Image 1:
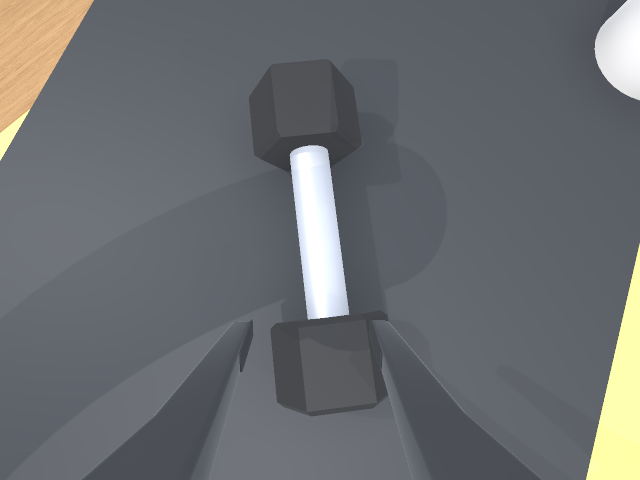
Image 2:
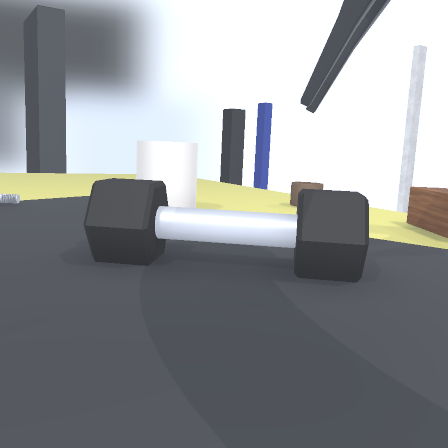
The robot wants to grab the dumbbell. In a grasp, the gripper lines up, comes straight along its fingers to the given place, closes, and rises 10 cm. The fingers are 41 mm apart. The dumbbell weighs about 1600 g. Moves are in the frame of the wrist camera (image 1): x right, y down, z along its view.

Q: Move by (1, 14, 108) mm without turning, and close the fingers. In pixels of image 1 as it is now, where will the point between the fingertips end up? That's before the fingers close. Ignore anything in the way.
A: (317, 309)

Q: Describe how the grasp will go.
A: A finger hits the dumbbell on the way in.

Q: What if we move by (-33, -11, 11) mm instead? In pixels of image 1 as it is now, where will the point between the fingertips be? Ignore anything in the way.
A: (224, 291)

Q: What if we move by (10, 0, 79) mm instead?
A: (332, 294)

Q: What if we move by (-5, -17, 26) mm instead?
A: (301, 274)

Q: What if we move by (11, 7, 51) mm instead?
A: (335, 318)
